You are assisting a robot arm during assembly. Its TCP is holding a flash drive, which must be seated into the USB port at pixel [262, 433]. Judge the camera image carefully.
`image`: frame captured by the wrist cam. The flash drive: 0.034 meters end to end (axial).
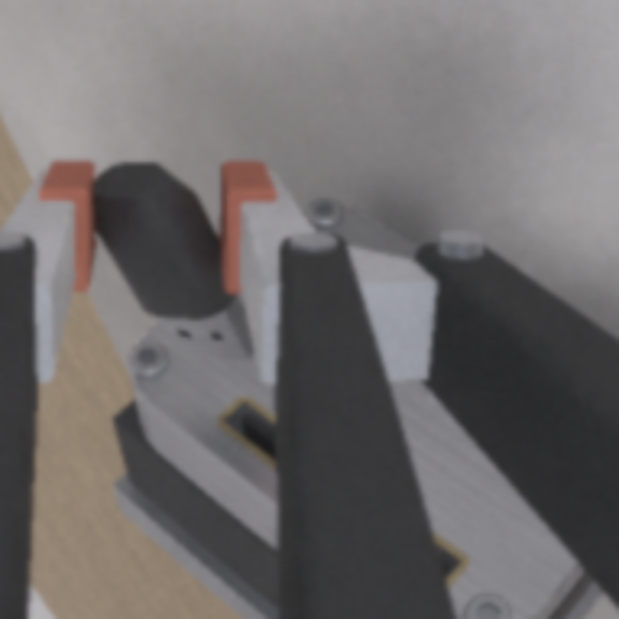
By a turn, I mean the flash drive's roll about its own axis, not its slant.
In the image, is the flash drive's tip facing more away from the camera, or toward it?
Away
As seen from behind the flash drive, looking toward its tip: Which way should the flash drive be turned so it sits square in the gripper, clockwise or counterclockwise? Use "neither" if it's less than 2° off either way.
Counterclockwise
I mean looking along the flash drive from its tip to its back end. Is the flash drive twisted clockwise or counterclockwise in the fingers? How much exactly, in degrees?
Counterclockwise, 24°
